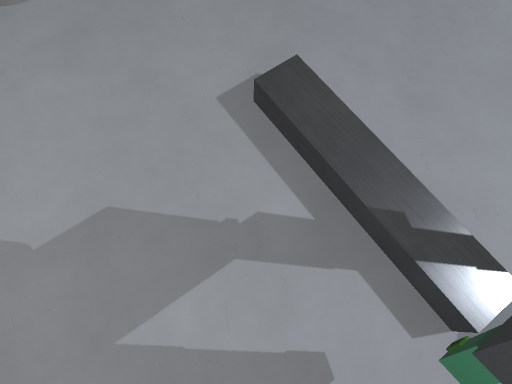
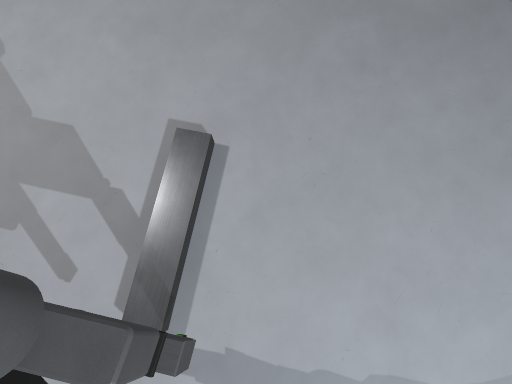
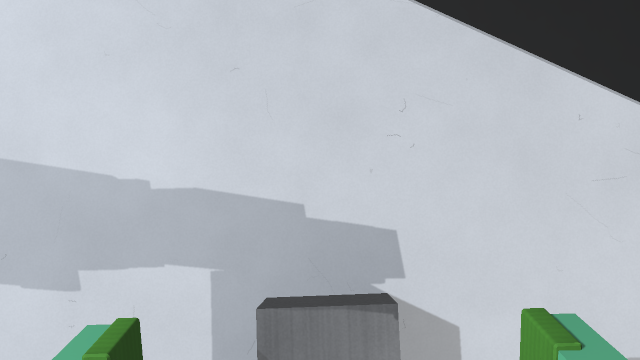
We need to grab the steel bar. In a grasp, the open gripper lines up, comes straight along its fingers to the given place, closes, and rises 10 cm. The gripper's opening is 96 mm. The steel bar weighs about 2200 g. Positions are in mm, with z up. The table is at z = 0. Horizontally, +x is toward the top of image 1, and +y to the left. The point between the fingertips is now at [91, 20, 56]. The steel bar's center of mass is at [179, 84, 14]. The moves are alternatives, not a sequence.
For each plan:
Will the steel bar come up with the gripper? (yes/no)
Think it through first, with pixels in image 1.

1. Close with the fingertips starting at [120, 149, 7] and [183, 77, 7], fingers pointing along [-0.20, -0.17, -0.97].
Open fingertips: [281, 260] and [371, 178]
Their height above the table: 7 mm
Way in: a finger hits the steel bar at [368, 152].
Answer: no

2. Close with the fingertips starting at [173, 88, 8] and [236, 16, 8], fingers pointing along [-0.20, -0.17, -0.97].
Open fingertips: [359, 190] and [437, 120]
Their height above the table: 8 mm
Way in: a finger hits the steel bar at [352, 167].
Answer: no
